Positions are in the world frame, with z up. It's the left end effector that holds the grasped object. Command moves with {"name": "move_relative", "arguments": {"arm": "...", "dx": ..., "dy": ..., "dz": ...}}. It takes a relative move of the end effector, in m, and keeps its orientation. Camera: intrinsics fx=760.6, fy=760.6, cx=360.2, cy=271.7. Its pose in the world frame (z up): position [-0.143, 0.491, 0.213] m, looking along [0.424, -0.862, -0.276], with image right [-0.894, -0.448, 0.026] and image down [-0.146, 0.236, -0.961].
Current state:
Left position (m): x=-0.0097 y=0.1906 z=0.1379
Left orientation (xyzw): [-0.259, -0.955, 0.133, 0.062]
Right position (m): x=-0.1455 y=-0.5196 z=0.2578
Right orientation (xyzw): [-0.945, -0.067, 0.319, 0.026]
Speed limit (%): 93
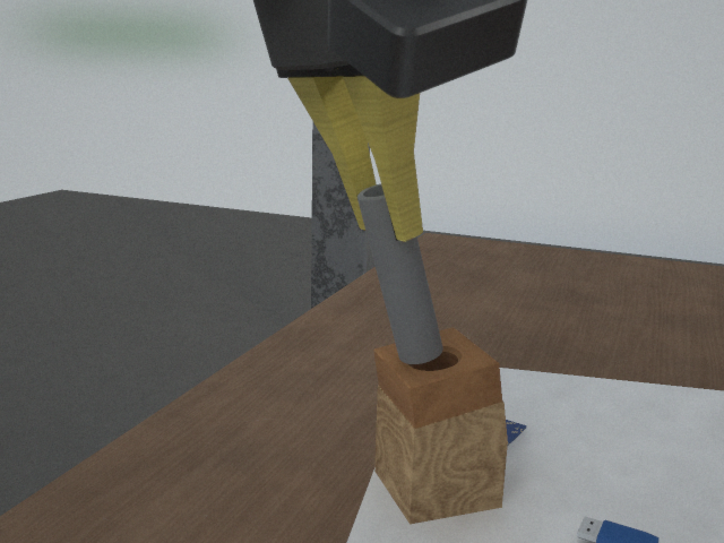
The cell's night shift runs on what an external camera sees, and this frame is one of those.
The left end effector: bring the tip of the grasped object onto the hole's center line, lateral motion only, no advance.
{"name": "move_relative", "arguments": {"arm": "left", "dx": -0.0039, "dy": -0.0057, "dz": 0.0012}}
